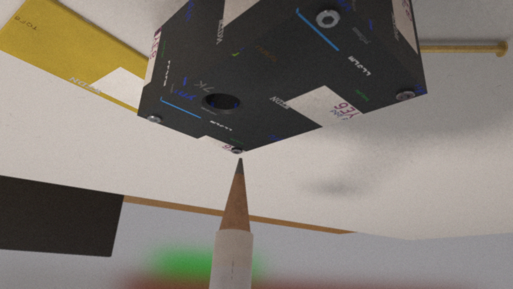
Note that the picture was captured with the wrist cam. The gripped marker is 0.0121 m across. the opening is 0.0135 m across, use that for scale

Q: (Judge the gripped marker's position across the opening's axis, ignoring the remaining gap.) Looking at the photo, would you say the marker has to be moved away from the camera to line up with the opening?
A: Yes

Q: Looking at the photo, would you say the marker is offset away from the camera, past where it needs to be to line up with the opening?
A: No

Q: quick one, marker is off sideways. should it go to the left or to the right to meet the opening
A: to the left

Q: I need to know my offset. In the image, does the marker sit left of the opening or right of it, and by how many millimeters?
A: Right of it, 8.5 mm

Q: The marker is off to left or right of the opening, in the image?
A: Right

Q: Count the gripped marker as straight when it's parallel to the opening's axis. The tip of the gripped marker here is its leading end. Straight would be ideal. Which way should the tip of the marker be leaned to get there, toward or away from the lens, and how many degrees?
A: Toward the lens, 8°
